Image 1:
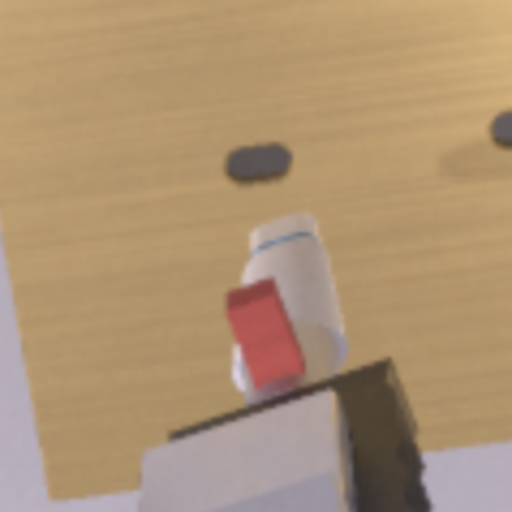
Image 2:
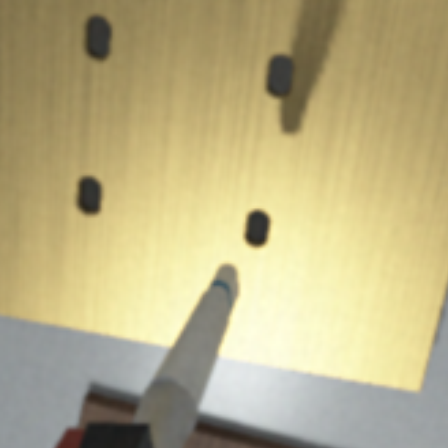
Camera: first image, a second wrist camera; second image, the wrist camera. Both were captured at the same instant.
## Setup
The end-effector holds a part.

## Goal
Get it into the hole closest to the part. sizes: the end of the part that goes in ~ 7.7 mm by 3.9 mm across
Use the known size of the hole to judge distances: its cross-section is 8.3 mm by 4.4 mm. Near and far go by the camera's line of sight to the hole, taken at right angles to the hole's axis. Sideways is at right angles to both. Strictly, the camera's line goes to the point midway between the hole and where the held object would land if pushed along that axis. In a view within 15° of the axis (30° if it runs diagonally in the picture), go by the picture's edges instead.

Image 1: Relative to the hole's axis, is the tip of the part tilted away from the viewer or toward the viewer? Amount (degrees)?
1° away

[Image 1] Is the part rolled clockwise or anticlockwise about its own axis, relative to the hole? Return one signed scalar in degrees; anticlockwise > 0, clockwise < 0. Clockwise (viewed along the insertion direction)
12
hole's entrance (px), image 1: (259, 164)
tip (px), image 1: (284, 233)
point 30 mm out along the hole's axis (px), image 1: (262, 254)
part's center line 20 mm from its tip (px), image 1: (287, 301)
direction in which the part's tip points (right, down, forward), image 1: [0.00, -0.22, 0.98]
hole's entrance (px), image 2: (257, 229)
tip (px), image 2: (229, 280)
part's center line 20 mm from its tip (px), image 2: (198, 346)
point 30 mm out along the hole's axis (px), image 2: (223, 307)
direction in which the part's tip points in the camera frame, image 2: [0.03, -0.41, 0.91]
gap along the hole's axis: 25.4 mm
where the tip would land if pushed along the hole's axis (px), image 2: (257, 217)
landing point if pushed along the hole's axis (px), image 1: (280, 159)

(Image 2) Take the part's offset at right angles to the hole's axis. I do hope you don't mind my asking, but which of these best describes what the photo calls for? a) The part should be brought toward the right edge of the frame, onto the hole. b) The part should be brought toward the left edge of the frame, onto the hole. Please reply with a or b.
a

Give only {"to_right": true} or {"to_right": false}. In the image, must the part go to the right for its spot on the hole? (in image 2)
{"to_right": true}
